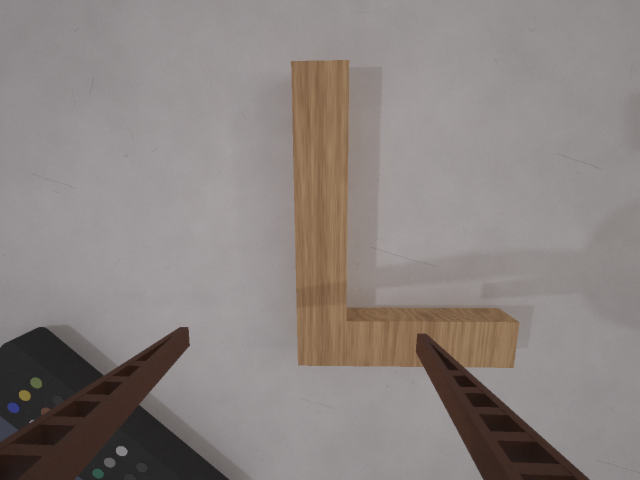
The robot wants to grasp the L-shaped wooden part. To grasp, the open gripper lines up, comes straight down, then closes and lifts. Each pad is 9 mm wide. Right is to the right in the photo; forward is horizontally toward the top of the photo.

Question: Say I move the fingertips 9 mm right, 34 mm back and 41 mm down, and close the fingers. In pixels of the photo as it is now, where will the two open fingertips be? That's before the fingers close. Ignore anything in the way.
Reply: [241, 354] and [407, 359]

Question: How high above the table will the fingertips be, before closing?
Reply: 8 mm

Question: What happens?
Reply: A finger hits the L-shaped wooden part on the way in.
